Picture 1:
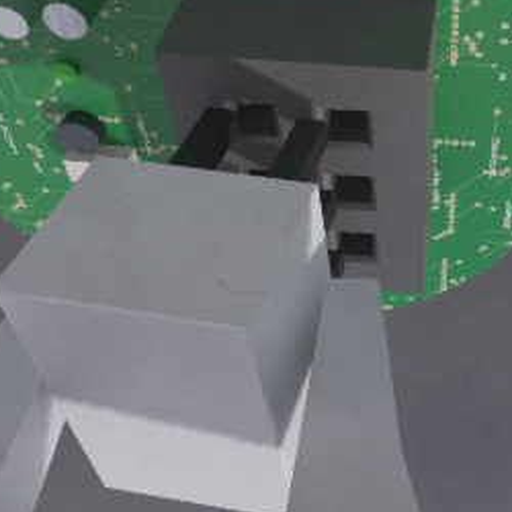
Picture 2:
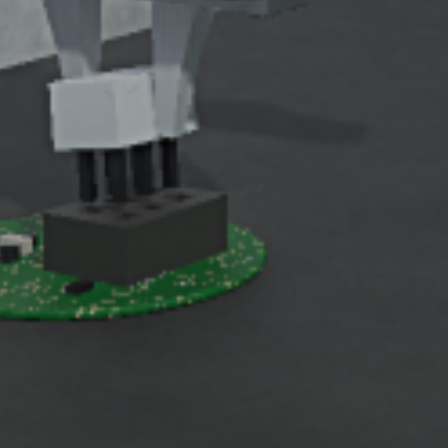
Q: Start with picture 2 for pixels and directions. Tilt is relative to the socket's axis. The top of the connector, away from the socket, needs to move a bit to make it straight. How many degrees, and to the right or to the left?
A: 4° to the right
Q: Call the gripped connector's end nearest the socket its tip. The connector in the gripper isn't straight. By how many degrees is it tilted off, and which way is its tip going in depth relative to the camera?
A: 7°, tip toward the camera
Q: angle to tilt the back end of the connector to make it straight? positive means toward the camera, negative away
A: +7°
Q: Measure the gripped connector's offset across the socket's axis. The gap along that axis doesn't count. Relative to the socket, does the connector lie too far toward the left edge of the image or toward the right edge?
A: It lies too far toward the left edge.
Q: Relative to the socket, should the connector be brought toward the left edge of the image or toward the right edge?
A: It should be brought toward the right edge.
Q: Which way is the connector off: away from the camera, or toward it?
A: away
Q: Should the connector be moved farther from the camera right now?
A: No
